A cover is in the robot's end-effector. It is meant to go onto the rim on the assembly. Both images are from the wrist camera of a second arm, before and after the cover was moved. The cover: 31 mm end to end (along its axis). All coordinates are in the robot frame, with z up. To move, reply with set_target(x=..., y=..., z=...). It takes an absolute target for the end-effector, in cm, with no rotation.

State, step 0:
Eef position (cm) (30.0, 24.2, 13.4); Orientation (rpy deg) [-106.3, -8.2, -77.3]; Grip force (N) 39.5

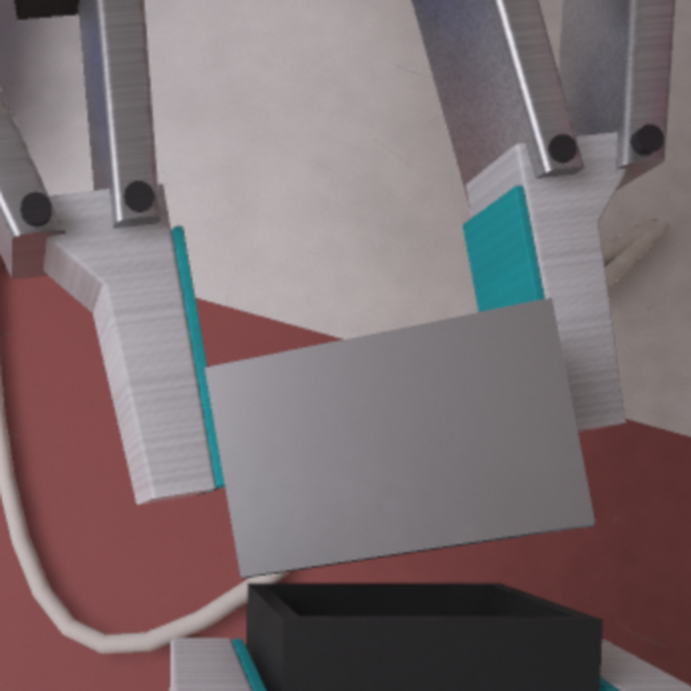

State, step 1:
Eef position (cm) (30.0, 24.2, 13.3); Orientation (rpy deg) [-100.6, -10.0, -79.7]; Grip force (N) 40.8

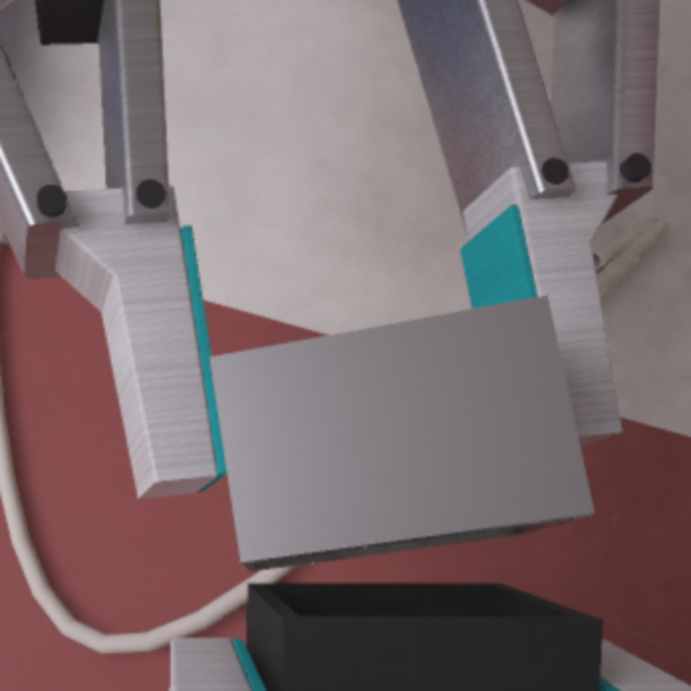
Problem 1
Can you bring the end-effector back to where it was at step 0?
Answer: set_target(x=30.0, y=24.2, z=13.4)
